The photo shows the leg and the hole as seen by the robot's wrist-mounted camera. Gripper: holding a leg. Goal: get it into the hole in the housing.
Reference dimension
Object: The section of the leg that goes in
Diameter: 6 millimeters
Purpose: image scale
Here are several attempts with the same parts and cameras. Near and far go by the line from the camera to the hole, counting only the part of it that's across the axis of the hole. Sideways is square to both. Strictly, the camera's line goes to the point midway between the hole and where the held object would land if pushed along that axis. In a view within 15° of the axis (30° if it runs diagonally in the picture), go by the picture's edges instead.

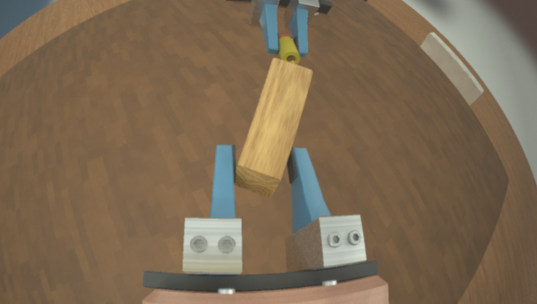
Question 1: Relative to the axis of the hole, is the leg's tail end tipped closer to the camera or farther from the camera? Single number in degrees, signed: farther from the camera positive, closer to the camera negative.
-13
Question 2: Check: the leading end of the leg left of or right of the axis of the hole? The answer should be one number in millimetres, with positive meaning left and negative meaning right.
0
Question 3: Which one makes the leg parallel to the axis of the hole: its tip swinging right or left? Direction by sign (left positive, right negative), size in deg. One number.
17
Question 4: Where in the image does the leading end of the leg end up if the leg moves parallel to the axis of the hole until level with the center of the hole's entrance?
(290, 59)
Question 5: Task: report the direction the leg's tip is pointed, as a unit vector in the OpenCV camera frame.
[0.37, -0.81, 0.46]

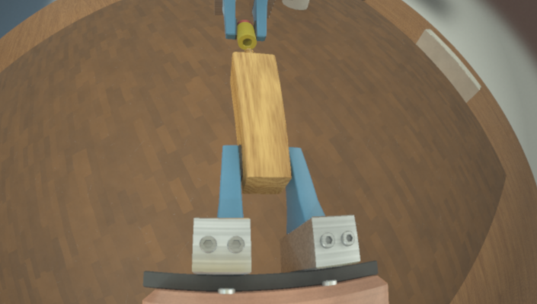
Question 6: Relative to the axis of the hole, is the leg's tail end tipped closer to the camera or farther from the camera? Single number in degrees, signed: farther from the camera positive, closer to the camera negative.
0
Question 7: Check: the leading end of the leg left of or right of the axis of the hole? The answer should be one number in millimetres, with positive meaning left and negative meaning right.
0
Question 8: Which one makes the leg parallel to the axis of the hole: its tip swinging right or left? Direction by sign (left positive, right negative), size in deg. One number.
0
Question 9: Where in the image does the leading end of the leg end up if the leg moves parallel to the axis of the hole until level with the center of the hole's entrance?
(247, 42)
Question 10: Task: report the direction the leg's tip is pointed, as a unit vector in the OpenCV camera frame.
[0.01, -0.89, 0.45]
